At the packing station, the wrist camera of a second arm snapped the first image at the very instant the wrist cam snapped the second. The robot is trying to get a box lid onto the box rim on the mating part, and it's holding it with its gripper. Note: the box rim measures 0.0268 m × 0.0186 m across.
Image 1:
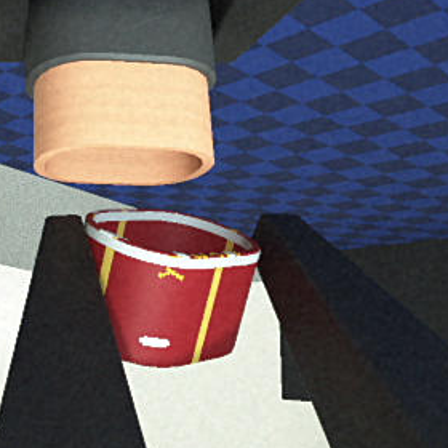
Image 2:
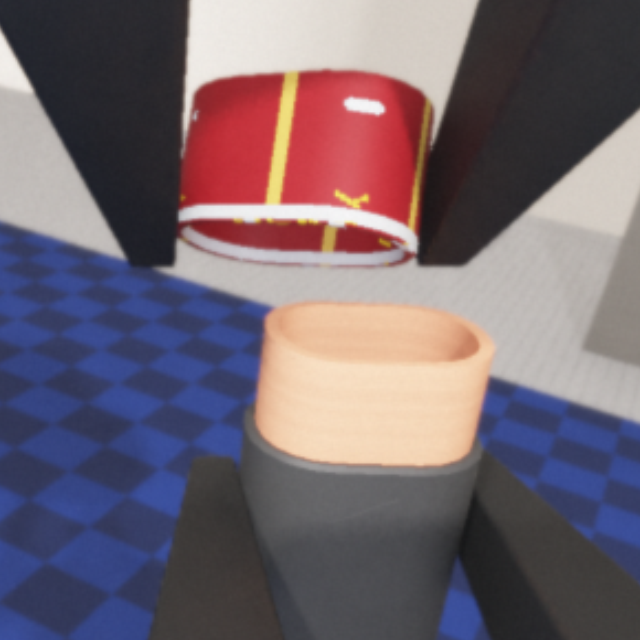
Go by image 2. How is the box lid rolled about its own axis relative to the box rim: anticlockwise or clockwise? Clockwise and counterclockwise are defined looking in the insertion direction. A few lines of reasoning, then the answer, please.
Across its leading end, its midline runs from (182, 242) to (412, 249)
Matched to the box rim, that would run from (170, 225) to (408, 265)
So it's rolled about 32° clockwise
=> Clockwise
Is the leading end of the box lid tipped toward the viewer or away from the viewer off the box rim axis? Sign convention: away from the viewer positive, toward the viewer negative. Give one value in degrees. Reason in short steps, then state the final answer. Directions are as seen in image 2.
If it were straight, the box lid would be seen about 72° from end-on
It's seen about 104° from end-on
Its rear end leans 104 - 72 = 32° away from the viewer, so its leading end points toward the viewer
=> -32
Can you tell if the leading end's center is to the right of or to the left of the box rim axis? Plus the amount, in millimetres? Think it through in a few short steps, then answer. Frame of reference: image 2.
Leading end at (290, 245), box rim at (377, 331)
Gap along the axis ≈ 7.6 mm
Pushed straight on, it lands at (283, 302)
Its miss has a component of 97.5 px to the left
Scale that way ≈ 8.23 px/mm
Offset = 97.5 / 8.23 = 11.8 mm
=> 11.8 mm left
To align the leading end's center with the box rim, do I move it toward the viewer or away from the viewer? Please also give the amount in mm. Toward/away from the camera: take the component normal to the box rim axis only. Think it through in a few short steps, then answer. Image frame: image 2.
Image 2: leading end at (290, 245), box rim at (377, 331)
Image 1: leading end at (173, 229), box rim at (122, 166)
Let g be the gap along the axis, d the offset away from image 2's camera, and s the offset to the right in image 2
s ≈ -11.8 mm
In image 2 it looks 8.9 mm out along the axis: 0.93 g + 0.38 d + 0.02 s = 8.9
In image 1 it looks 7.7 mm across the axis (right is positive): -0.48 d - 0.88 s = 7.7
Solving: g = 7.5 mm, d = 5.6 mm
=> 5.6 mm toward
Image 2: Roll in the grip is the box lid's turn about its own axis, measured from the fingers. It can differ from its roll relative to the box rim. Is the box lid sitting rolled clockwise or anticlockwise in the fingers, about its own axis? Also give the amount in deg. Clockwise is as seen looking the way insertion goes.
29 deg clockwise
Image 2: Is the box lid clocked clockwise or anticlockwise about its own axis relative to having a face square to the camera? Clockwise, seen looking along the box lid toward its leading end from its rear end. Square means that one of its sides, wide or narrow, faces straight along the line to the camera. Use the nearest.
Clockwise
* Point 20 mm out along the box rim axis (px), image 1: (128, 300)
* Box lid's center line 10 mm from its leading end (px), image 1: (159, 287)
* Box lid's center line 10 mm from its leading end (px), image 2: (301, 167)
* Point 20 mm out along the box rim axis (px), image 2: (406, 164)
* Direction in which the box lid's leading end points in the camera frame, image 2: [-0.15, 0.99, -0.06]
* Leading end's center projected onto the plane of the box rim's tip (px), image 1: (170, 184)
